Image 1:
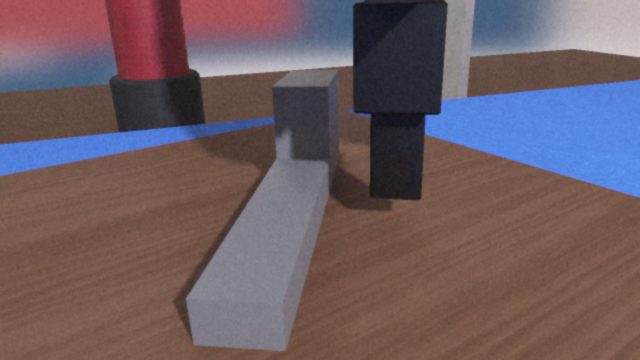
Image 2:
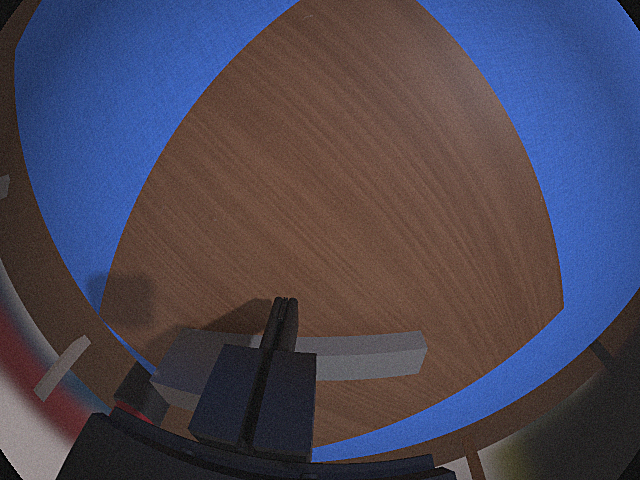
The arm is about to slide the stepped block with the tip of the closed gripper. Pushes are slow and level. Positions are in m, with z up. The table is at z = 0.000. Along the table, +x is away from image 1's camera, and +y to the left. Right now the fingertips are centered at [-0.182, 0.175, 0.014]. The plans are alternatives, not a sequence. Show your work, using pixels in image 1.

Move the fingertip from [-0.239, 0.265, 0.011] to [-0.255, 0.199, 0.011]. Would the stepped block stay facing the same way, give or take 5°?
Center of mass: [299, 160]
Path: [130, 284] to [346, 310]
Looking along the push, its line passes 0.098 m right of the center of mass.
Pushing on the right turns it counterclockwise.
Answer: No

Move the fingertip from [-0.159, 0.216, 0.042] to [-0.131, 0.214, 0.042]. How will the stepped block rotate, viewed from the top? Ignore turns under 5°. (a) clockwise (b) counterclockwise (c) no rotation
Center of mass: [299, 160]
Path: [295, 116] to [302, 102]
The line of the push goes through the center of mass.
That leaves almost no lever to turn it.
Answer: c
